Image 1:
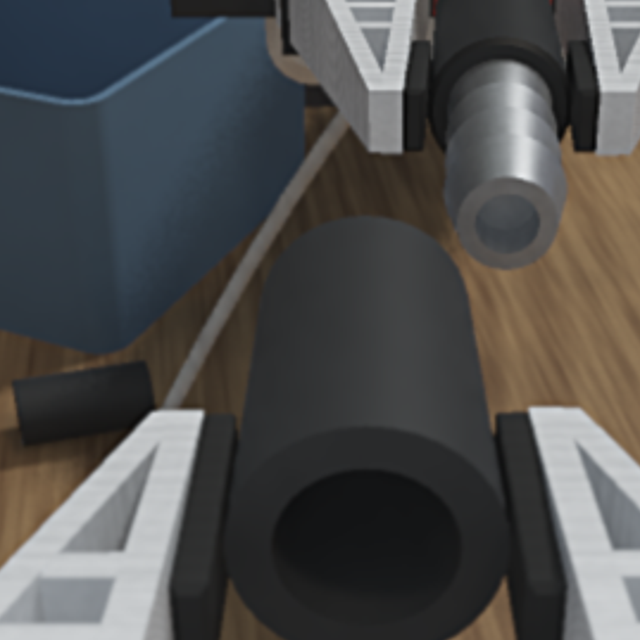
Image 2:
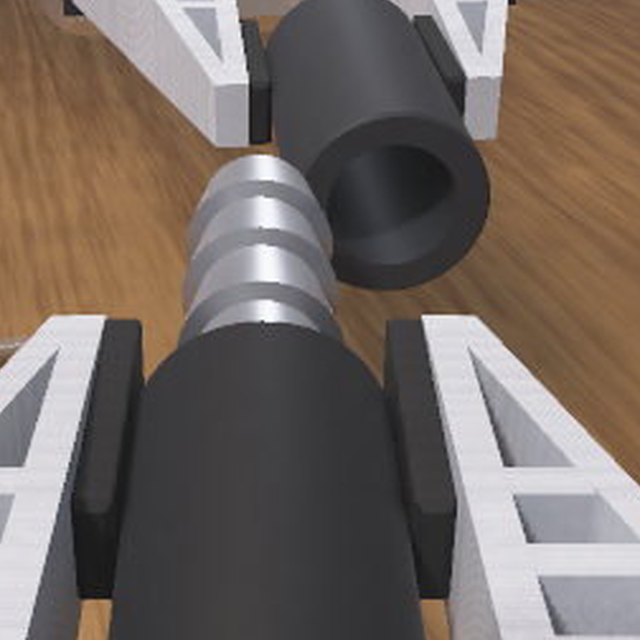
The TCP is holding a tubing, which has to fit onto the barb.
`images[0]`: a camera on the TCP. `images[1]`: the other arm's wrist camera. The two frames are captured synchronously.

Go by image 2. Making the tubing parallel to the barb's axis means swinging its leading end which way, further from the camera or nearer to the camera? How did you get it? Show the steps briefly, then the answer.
Leading end at (392, 206)
30 mm back along its center line: (344, 72)
If it were straight, that would be at (365, 78)
The difference has a component of 8.2 px nearer to the camera
At about 9.72 px/mm, that's 8.2 / 9.72 = 0.8 mm
Its back end leans asin(0.8 / 30) = 2° that way, so its leading end points further from the camera
So: nearer
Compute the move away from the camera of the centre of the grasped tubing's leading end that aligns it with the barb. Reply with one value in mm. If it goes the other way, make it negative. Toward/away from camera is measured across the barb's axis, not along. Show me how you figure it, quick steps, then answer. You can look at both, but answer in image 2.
Image 2: leading end at (392, 206), barb at (258, 205)
Image 1: leading end at (364, 312), barb at (507, 224)
Let g be the gap along the axis, d the offset away from image 2's camera, and s the offset to the right in image 2
s ≈ 10.2 mm
In image 2 it looks -0.3 mm out along the axis: 0.42 g - 0.9 d + 0.11 s = -0.3
In image 1 it looks 5.8 mm out along the axis: 0.38 g + 0.9 d - 0.22 s = 5.8
Solving: g = 8.3 mm, d = 5.4 mm
So: -5.4
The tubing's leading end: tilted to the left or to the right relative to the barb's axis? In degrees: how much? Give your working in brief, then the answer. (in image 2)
Leading end at (392, 206)
30 mm back along its center line: (344, 72)
If it were straight, that would be at (365, 78)
The difference has a component of 20.3 px to the left
At about 10.21 px/mm, that's 20.3 / 10.21 = 2.0 mm
Its back end leans asin(2.0 / 30) = 4° that way, so its leading end points to the right
So: right, 4°
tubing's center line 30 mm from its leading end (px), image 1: (366, 535)
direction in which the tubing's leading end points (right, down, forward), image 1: [0.03, -0.48, 0.88]
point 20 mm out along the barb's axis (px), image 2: (256, 107)
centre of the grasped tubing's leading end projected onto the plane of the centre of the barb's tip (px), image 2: (402, 253)
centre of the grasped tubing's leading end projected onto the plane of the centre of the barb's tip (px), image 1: (371, 267)
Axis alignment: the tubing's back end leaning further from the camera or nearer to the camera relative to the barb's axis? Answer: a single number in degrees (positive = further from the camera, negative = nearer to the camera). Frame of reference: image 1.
-1
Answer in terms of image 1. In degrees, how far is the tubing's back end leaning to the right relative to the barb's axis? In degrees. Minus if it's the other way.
4
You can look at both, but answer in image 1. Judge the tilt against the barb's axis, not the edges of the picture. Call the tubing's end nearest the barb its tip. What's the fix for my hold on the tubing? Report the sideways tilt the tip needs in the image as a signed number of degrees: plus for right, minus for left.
4°
